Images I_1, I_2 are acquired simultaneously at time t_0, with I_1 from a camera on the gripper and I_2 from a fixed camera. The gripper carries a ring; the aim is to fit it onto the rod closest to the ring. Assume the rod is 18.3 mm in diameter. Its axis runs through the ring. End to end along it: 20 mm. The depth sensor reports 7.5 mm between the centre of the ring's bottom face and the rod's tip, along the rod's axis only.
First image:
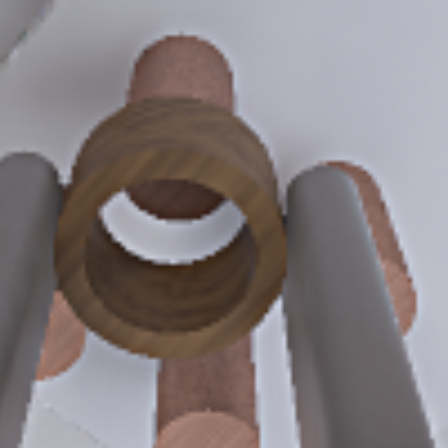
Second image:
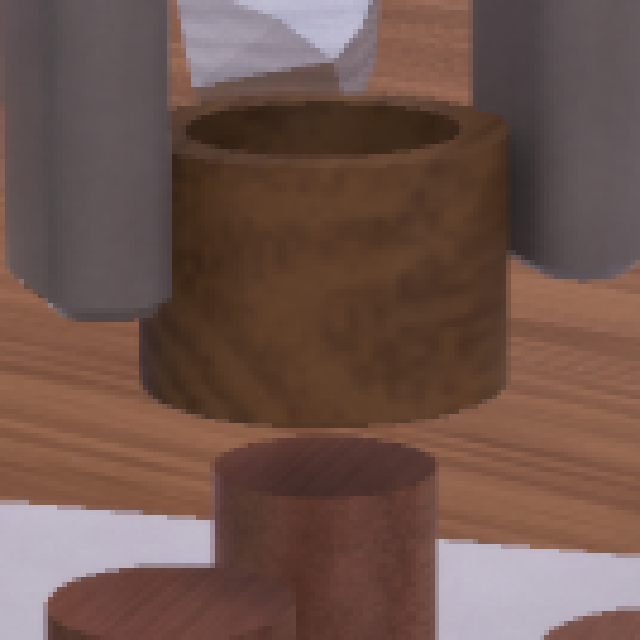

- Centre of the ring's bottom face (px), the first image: (173, 194)
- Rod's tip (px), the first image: (178, 165)
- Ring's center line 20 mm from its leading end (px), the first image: (170, 257)
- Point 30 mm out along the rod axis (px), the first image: (174, 257)
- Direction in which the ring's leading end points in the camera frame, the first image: [0.01, -0.46, 0.89]
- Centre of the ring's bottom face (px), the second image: (324, 380)
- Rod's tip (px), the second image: (324, 465)
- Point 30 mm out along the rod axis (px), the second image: (322, 99)
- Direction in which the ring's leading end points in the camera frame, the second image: [0.00, 0.97, 0.25]
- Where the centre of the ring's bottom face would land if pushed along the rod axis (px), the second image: (324, 470)
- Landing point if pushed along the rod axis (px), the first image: (174, 174)

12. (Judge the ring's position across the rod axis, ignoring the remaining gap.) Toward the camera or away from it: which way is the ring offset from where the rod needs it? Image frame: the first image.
Away

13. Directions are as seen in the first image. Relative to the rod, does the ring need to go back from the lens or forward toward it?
Forward toward the lens, 1.3 mm.
